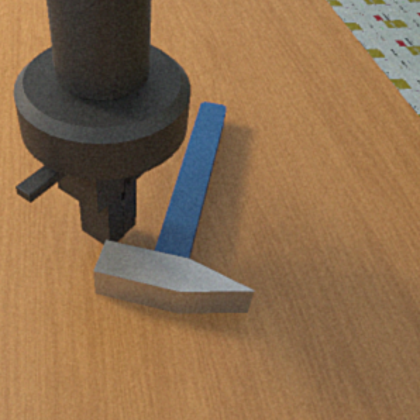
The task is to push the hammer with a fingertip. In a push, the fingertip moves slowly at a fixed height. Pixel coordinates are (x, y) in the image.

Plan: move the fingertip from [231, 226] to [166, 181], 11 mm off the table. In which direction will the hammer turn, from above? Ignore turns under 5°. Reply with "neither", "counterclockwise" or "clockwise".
counterclockwise
